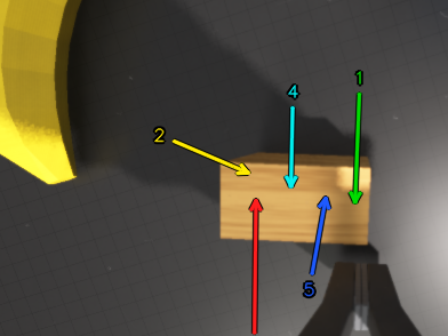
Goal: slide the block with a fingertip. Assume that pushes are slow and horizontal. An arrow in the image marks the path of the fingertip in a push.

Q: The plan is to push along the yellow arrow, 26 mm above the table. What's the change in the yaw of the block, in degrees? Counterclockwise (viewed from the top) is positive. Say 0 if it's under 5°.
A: 0
